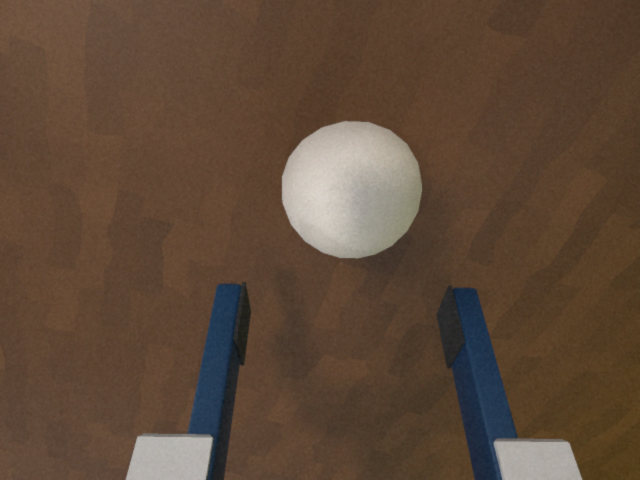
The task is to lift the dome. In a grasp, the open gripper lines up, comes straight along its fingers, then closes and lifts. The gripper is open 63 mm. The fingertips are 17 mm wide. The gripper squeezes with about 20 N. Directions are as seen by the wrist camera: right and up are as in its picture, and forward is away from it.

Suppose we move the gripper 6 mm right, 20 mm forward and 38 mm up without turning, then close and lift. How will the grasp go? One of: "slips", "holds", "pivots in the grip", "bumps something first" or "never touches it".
slips

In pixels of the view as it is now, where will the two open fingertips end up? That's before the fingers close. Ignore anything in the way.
(272, 187) and (442, 190)

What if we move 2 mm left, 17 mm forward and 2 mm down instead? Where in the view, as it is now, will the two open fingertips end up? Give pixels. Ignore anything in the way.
(250, 297) and (423, 300)

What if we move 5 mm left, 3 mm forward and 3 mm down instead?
(235, 305) and (424, 308)
